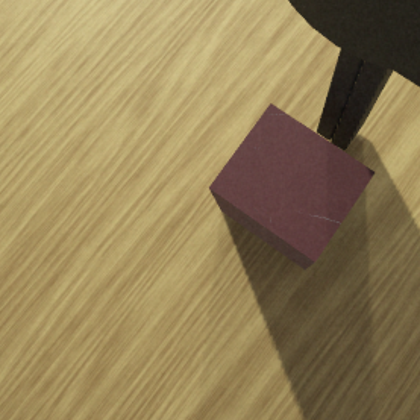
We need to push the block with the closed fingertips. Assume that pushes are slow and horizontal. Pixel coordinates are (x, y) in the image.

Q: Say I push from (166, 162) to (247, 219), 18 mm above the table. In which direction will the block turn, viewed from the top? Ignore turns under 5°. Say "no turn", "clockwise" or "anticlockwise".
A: anticlockwise
